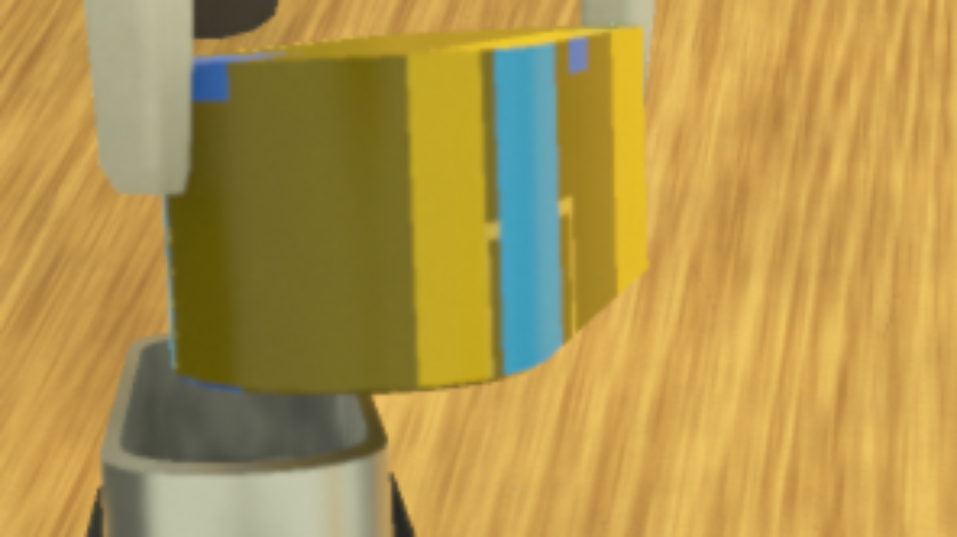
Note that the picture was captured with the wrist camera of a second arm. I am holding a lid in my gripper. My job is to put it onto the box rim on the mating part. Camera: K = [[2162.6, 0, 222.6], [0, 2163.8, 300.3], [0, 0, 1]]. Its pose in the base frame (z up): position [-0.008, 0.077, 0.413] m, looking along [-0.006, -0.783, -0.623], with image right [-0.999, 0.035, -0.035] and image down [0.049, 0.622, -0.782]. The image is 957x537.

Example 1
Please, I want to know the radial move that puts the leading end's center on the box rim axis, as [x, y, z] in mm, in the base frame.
[14.1, 0.3, 0.2]
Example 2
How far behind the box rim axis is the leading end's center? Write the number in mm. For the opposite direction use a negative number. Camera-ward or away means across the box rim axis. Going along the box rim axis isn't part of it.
+1.2
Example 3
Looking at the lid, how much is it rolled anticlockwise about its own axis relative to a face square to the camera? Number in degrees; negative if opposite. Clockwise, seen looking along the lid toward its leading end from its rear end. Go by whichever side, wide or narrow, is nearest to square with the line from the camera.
-14
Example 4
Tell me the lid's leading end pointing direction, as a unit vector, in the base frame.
[0.00, 0.51, -0.86]
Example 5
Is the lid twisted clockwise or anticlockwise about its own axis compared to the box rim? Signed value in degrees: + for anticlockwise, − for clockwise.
-19
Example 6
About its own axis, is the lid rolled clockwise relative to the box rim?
Yes
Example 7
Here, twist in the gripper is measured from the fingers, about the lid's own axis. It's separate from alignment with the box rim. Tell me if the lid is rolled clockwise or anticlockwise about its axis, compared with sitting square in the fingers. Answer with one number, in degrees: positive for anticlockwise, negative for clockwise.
+15
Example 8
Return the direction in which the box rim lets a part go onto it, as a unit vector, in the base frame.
[0.00, 0.51, -0.86]
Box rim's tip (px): x=241, y=386
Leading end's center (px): x=438, y=312
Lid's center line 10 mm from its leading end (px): x=433, y=170
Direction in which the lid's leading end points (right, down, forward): [0.05, 0.99, 0.14]
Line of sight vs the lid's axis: 82°
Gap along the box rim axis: 4.5 mm
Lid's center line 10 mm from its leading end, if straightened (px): x=433, y=170
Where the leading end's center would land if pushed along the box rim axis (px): x=440, y=375
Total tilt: 0°
